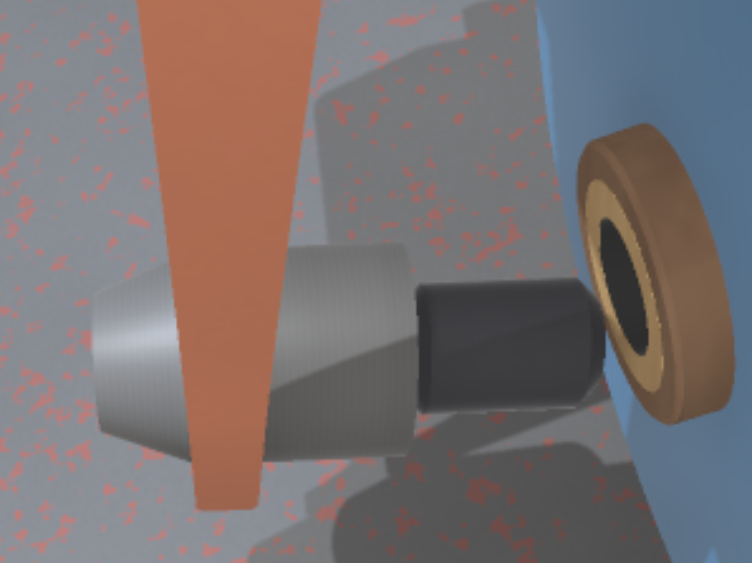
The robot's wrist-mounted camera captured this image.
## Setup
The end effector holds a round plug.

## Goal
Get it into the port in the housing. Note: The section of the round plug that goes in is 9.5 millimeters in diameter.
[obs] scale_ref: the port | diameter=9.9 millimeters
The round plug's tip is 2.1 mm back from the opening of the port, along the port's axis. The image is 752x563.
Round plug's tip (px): (592, 342)
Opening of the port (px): (623, 287)
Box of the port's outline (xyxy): [598, 217, 649, 356]
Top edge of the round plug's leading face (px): (591, 296)
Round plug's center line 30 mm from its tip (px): (182, 359)
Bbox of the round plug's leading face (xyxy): [580, 296, 605, 388]
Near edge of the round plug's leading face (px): (605, 339)
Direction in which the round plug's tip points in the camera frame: [1.00, -0.04, 0.00]
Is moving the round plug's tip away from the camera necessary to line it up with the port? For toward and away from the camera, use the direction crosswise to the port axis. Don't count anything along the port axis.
No
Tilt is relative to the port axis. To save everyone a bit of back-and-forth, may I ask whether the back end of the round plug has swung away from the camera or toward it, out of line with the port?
Toward
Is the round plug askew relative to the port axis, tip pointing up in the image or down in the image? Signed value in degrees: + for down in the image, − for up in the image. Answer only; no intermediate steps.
15
